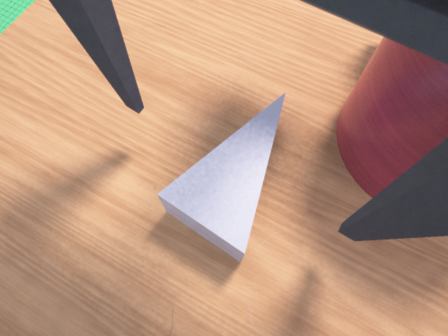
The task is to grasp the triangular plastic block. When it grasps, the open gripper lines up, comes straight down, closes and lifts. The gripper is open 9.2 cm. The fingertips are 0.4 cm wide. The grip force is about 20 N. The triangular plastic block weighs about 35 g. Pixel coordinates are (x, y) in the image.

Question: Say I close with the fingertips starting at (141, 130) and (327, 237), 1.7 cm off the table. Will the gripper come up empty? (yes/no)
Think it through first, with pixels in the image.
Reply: Way in: clear.
The fingers overlap it by 1.1 cm from their tips.
Width at the pads: 2.7 cm
Once gripped, the pads press on it about 15° from head-on.
Weight: about 35 g
Center of mass: (230, 184), 0.1 cm horizontally from the middle of where it's gripped
The pads can hold that.
Answer: no
